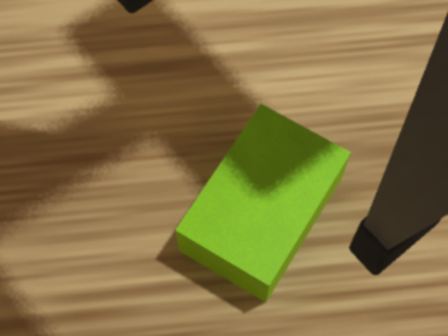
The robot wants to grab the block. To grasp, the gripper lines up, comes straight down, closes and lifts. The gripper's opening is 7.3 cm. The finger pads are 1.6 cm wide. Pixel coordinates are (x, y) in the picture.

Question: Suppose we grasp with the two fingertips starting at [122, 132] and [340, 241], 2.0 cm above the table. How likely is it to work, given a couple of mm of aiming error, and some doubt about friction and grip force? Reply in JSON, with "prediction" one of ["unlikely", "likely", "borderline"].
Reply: {"prediction": "borderline"}
